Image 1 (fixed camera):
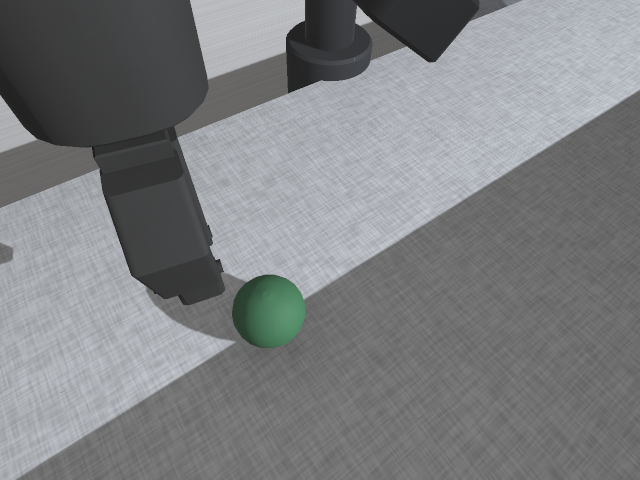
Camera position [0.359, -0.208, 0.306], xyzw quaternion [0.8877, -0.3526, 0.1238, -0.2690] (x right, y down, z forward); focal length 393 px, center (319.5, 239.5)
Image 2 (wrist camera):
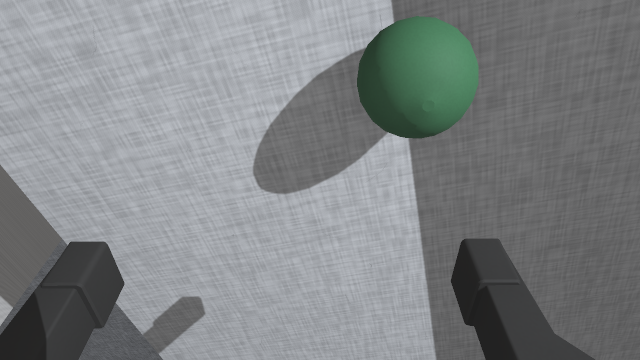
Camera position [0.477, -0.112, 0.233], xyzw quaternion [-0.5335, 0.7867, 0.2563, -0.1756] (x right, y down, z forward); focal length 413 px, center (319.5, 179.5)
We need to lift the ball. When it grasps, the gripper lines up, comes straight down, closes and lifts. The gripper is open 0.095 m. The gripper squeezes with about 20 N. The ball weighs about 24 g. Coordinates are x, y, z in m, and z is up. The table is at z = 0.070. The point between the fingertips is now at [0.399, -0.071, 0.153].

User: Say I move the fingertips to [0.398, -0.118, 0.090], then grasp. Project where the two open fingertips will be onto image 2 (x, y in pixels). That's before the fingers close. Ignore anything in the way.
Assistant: [284, 109] and [532, 106]

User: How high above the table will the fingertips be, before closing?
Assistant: 0.020 m

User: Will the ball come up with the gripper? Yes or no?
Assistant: Yes

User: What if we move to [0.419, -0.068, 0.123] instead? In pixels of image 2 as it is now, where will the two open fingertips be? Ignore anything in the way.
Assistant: [106, 154] and [406, 151]
